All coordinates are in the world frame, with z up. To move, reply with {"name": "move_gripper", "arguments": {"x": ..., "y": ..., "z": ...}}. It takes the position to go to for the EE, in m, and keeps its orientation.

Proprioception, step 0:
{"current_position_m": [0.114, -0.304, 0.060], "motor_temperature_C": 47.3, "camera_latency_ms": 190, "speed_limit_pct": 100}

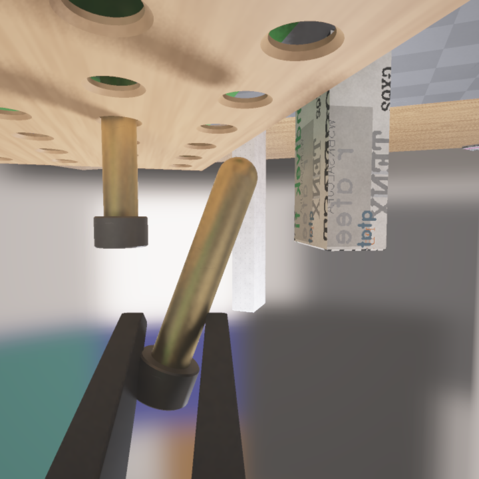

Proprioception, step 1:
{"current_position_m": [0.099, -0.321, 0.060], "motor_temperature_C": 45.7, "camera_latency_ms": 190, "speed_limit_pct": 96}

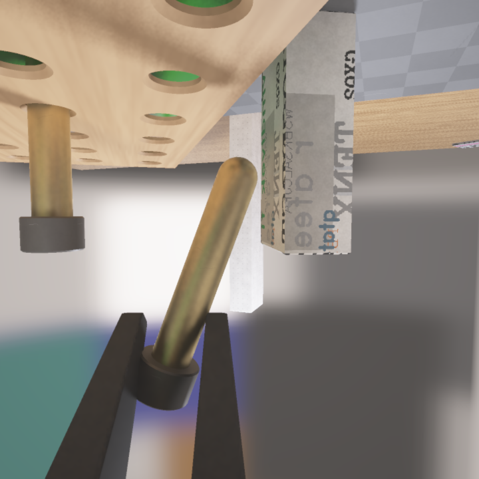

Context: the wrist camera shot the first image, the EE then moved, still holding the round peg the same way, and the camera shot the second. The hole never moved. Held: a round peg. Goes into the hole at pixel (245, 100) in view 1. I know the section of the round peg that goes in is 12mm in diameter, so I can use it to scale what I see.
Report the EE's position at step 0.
[0.114, -0.304, 0.060]
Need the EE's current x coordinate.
0.099
